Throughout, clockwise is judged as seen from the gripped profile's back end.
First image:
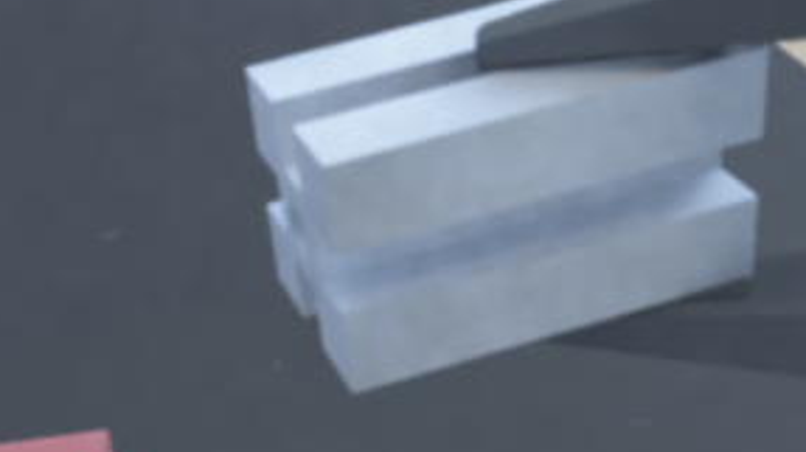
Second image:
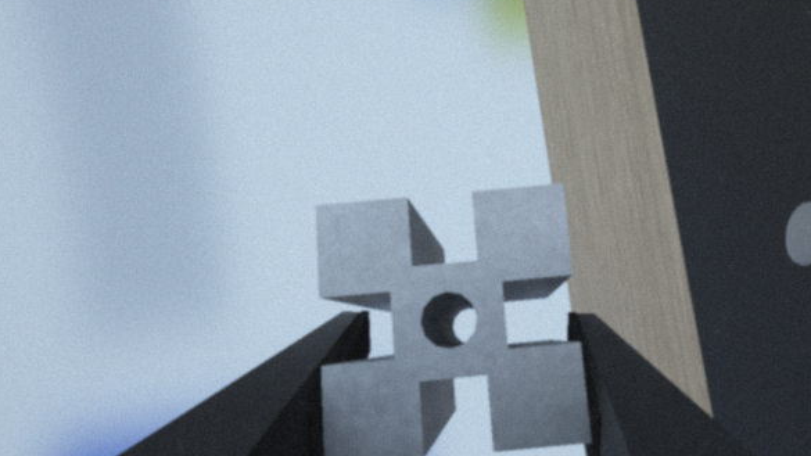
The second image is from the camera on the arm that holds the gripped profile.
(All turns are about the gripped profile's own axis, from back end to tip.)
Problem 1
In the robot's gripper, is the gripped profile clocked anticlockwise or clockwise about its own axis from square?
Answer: Anticlockwise

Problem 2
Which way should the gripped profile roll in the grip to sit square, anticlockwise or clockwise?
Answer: Clockwise
